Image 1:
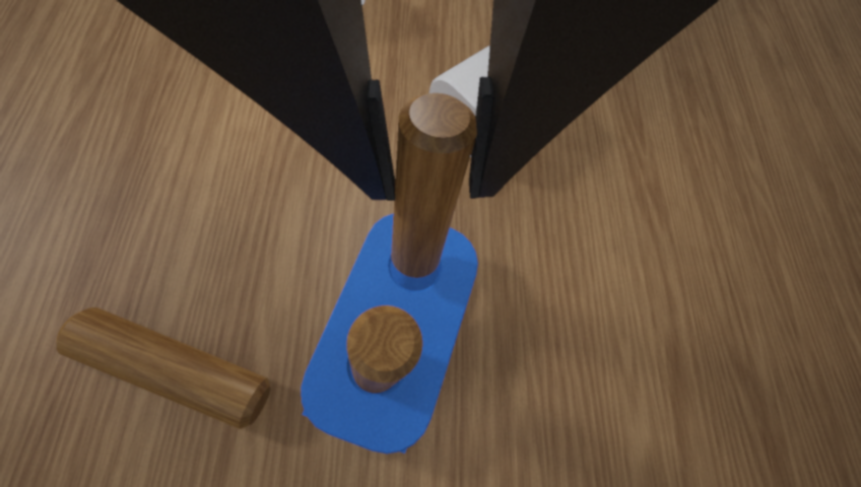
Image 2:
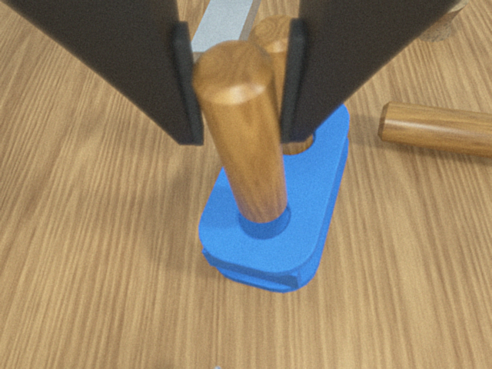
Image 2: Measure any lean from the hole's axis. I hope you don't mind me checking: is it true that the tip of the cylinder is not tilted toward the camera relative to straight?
Yes
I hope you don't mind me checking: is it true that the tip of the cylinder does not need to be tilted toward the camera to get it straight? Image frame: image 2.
No
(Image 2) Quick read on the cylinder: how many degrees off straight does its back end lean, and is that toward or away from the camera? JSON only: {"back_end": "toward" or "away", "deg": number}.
{"back_end": "toward", "deg": 7}
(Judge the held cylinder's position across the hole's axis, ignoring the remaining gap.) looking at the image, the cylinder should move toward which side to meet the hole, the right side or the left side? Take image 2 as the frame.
the left side
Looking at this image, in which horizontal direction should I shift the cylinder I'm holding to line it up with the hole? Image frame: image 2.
To the left.
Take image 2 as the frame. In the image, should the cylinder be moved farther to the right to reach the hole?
No
